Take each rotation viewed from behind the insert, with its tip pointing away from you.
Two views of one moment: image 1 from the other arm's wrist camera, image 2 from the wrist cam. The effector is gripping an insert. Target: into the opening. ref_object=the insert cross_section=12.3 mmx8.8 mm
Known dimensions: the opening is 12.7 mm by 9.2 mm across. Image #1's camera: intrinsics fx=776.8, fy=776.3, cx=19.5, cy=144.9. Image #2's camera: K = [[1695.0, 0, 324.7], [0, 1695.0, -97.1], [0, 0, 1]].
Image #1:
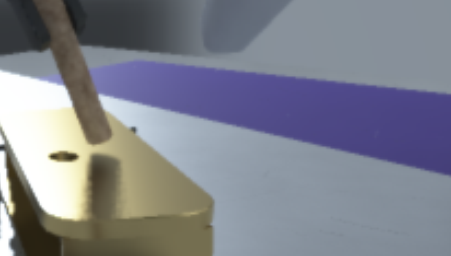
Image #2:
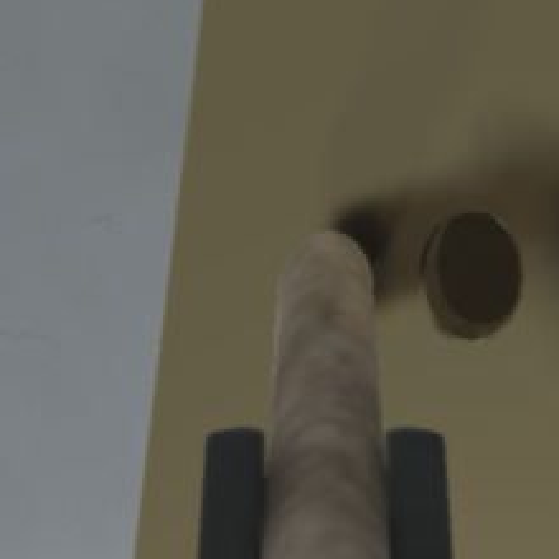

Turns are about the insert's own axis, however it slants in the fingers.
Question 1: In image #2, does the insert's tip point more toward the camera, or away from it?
Away
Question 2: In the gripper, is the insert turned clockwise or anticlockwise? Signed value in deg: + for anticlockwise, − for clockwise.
-8
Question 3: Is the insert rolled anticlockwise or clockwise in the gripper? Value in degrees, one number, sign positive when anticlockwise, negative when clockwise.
-8
